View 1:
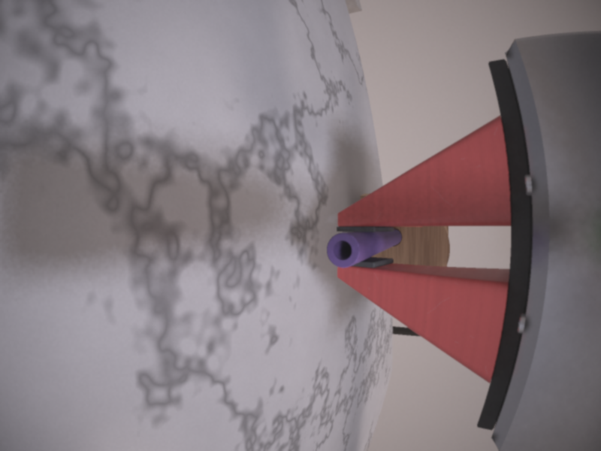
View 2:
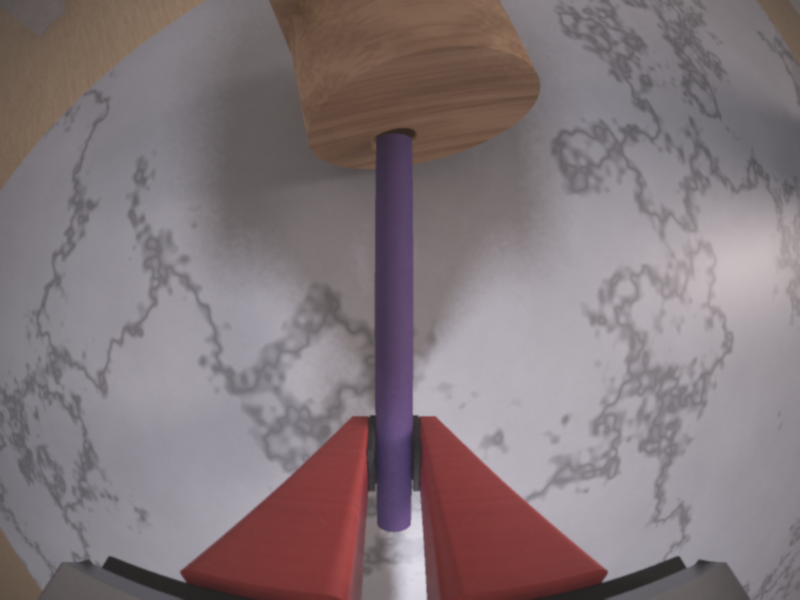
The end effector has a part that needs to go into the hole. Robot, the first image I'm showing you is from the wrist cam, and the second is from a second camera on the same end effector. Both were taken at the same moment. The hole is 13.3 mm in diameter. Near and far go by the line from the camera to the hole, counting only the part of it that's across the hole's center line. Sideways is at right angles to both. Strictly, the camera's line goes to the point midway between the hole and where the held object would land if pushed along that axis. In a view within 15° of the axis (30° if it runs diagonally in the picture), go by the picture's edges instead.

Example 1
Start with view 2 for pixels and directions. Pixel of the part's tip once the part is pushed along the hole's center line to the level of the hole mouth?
(392, 137)
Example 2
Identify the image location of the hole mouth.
(393, 139)
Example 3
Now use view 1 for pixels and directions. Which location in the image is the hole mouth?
(392, 236)
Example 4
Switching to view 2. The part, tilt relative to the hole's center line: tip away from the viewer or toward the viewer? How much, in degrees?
Away, 2°
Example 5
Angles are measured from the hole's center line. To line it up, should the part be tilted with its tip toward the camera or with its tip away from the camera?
Tilt it 2° with its tip toward the camera.
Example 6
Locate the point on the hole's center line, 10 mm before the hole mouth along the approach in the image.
(401, 169)
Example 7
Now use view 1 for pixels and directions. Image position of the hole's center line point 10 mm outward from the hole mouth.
(389, 240)
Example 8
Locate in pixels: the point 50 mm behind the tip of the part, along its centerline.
(381, 240)
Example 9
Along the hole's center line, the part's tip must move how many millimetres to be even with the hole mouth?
1.4 mm
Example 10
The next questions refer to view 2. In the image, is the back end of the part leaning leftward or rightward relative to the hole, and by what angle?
Leftward, 14°
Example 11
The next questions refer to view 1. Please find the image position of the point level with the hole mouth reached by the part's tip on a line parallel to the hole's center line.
(394, 236)
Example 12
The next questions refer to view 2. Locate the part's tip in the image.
(394, 141)
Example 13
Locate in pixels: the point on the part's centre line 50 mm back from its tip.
(394, 316)
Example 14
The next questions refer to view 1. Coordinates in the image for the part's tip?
(394, 237)
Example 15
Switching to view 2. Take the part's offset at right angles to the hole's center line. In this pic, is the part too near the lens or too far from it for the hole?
Too near
